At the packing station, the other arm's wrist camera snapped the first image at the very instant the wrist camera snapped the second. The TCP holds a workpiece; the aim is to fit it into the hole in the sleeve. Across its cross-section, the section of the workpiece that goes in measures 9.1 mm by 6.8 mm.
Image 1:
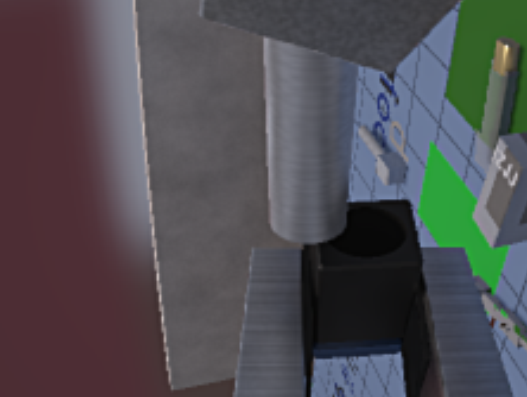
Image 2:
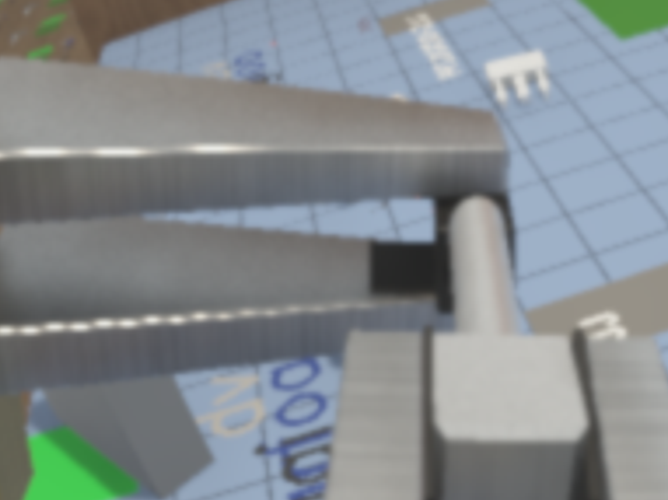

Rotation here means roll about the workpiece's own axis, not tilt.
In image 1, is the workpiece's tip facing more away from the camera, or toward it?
away

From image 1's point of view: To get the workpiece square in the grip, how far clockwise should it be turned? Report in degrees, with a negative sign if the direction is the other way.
0

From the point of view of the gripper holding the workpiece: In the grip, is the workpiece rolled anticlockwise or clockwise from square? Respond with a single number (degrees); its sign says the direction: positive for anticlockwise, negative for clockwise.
0
